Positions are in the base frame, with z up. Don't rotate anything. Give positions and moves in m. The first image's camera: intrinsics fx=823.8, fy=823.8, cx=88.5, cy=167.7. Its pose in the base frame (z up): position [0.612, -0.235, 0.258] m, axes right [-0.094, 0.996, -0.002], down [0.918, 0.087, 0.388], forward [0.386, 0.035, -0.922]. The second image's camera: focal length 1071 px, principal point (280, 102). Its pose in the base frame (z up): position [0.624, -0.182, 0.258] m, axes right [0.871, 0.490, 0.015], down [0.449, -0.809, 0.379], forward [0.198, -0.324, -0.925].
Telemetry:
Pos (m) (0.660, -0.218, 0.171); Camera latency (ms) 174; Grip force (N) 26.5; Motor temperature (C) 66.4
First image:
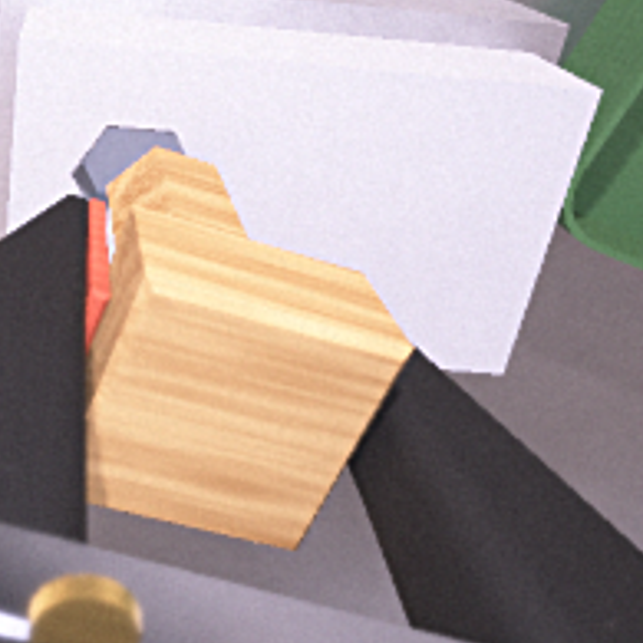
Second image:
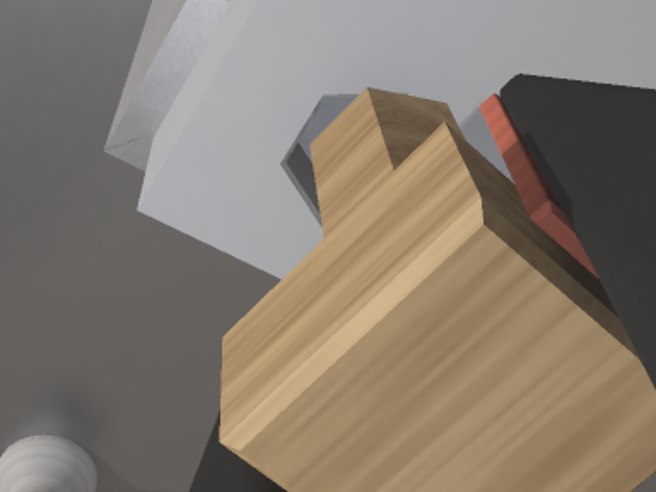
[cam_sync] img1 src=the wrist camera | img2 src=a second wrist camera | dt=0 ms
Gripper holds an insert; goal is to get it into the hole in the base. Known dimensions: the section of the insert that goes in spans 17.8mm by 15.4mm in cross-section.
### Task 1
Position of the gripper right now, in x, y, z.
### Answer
(0.660, -0.218, 0.171)

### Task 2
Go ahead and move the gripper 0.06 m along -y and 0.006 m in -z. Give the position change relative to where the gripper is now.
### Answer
(0.000, -0.060, -0.006)

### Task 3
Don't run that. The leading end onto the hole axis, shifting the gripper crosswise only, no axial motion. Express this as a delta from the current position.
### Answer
(0.000, -0.004, 0.000)
